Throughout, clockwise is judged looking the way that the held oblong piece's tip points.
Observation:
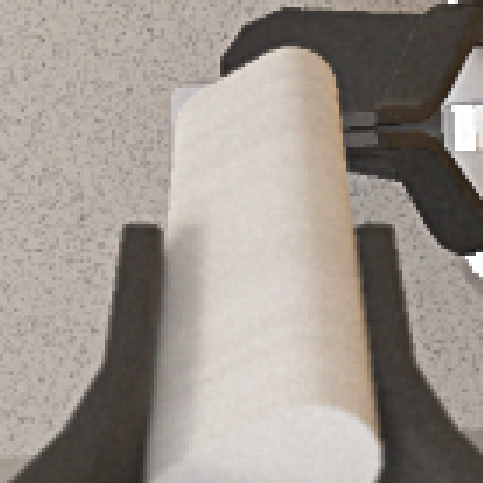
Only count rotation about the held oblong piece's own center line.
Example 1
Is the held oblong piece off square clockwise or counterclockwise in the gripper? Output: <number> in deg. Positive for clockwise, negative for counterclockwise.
-32
